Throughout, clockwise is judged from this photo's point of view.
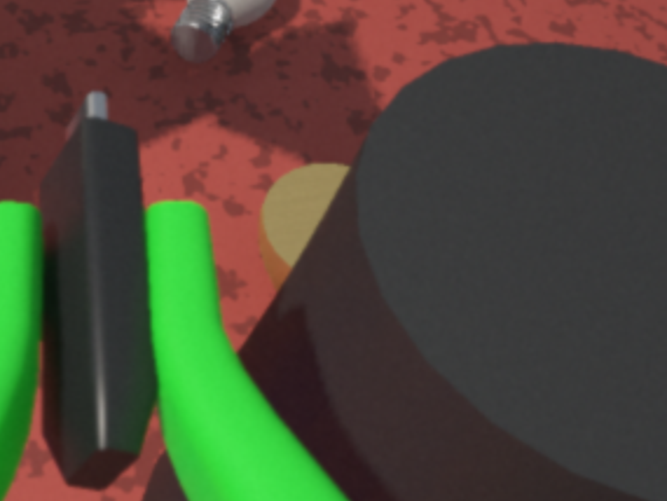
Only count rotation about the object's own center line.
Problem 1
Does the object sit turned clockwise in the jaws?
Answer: Yes

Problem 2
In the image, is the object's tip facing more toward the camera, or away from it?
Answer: Away

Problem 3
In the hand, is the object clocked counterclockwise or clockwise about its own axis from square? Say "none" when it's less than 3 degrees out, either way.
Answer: Clockwise
